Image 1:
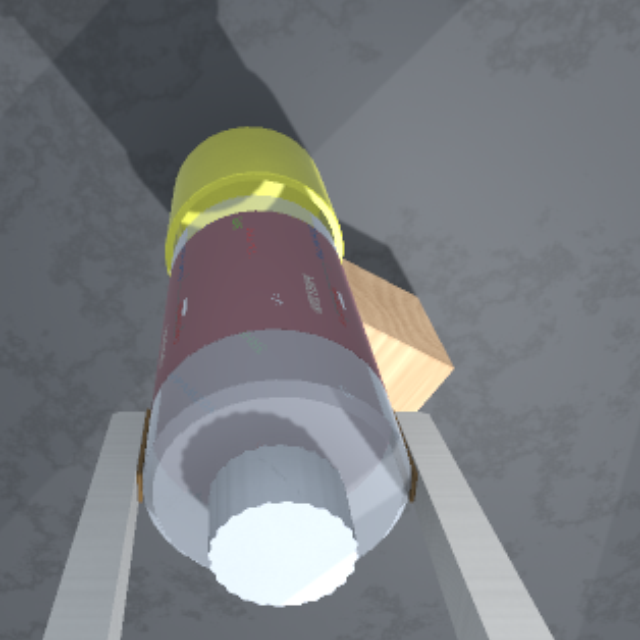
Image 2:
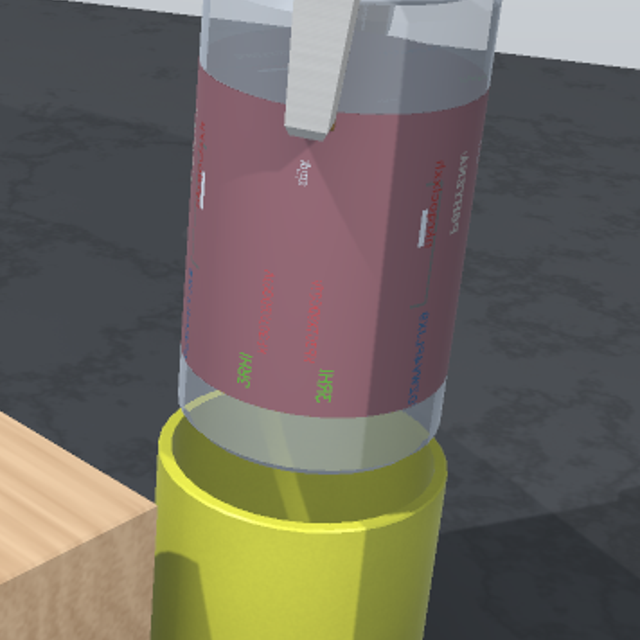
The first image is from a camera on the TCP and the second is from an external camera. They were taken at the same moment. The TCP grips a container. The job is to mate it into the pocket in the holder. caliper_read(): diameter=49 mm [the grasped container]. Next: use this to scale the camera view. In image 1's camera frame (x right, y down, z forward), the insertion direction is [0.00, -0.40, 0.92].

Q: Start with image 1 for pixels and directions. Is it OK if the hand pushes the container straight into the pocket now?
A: Yes. It's lined up and straight, so guide it straight in.
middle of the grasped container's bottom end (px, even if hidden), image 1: [254, 268]
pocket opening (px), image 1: [254, 255]
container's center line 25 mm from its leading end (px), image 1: [259, 315]
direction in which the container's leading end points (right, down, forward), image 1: [0.00, -0.40, 0.92]
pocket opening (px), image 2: [302, 449]
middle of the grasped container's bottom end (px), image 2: [307, 410]
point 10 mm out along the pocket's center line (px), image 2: [307, 403]
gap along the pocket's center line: 8.3 mm
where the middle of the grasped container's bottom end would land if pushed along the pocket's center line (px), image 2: [303, 449]
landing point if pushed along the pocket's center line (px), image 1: [253, 255]
